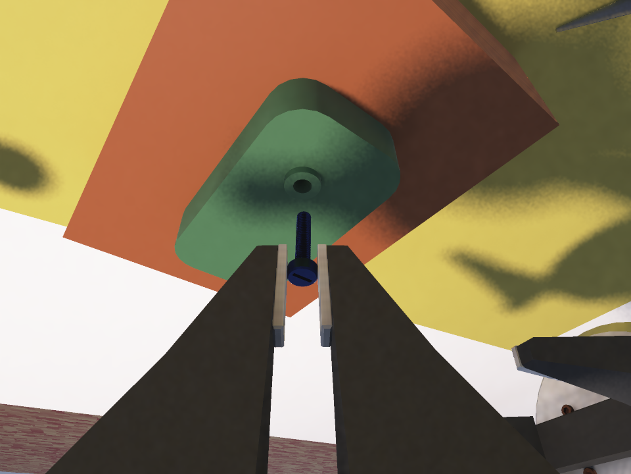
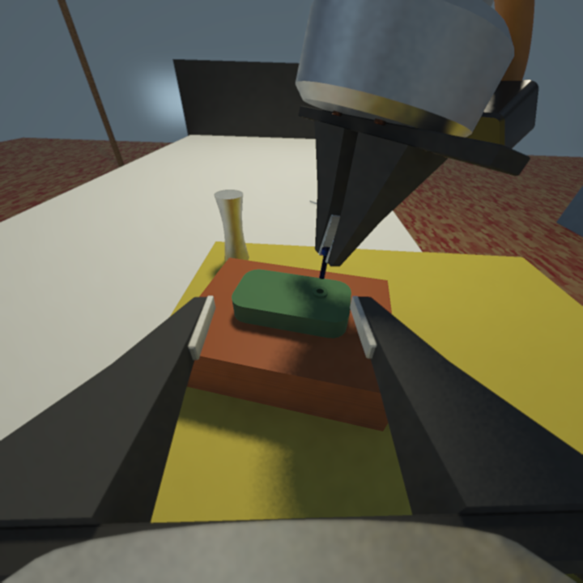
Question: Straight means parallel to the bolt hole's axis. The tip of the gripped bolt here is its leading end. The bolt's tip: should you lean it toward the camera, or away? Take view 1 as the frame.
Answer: toward
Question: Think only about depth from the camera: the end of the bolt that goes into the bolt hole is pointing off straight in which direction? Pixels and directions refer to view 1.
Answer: Away from the camera
